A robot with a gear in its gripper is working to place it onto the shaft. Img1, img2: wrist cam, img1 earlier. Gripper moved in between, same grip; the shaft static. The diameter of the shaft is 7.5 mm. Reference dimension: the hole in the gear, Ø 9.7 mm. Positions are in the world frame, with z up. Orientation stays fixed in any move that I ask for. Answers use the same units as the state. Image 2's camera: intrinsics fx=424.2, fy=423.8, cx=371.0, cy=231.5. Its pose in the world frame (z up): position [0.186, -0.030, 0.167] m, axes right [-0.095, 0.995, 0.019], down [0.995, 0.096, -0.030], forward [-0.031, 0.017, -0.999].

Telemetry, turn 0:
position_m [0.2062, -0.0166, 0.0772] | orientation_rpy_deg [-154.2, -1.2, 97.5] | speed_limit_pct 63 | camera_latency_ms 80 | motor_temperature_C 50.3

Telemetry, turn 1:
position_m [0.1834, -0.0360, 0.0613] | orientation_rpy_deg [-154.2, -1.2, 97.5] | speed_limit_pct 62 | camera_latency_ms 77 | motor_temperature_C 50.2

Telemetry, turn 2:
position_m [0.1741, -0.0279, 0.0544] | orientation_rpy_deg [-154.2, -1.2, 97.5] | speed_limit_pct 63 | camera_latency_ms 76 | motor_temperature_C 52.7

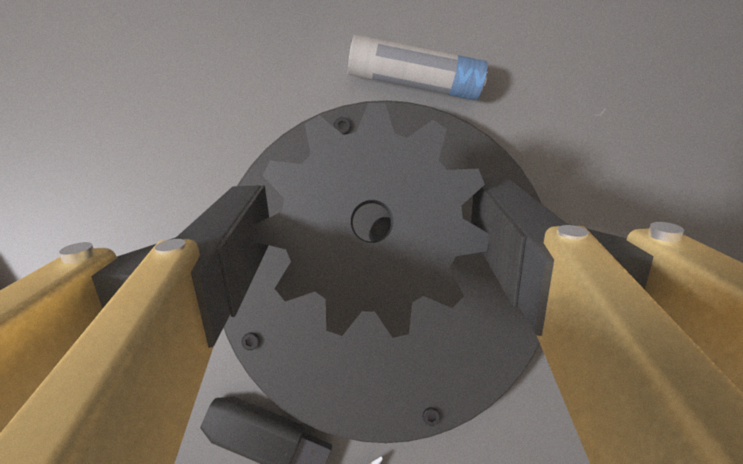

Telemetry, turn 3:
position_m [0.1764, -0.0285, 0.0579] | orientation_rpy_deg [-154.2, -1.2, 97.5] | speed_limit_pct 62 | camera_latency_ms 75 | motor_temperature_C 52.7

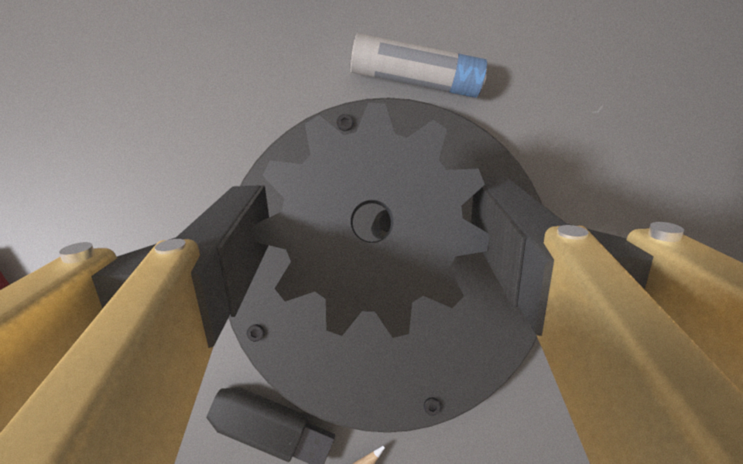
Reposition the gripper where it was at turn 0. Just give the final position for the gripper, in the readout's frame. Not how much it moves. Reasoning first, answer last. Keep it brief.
Now at [0.1764, -0.0285, 0.0579]
Move by [0.0298, 0.0119, 0.0193]
x: 0.1764 + 0.0298 = 0.2062
y: -0.0285 + 0.0119 = -0.0166
z: 0.0579 + 0.0193 = 0.0772
=> [0.2062, -0.0166, 0.0772]
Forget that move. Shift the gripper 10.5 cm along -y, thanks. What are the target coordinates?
[0.1764, -0.1335, 0.0579]
